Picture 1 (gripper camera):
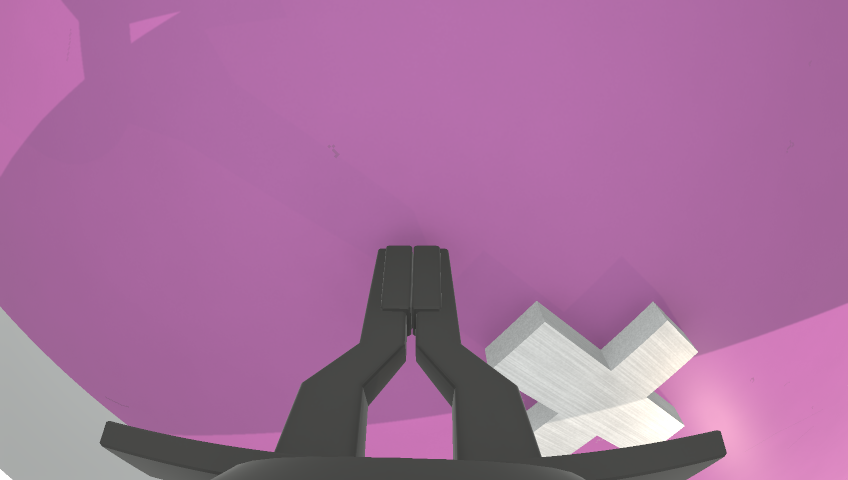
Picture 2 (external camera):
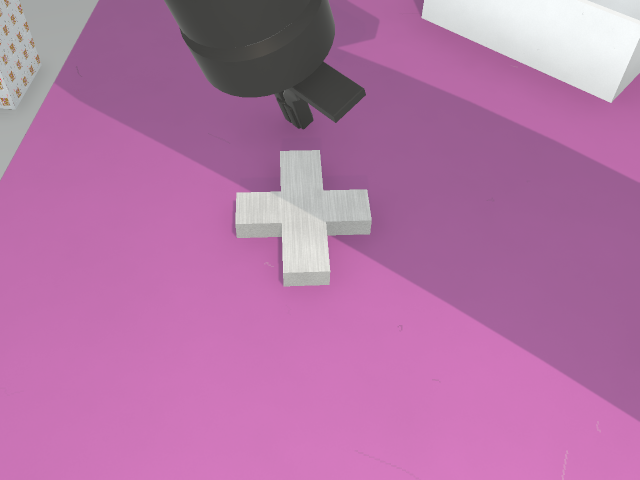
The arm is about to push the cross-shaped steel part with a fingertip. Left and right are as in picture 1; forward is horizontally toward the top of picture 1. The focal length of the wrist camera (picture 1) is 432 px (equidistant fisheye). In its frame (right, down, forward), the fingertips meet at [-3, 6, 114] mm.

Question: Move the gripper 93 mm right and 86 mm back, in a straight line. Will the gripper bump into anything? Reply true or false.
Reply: true
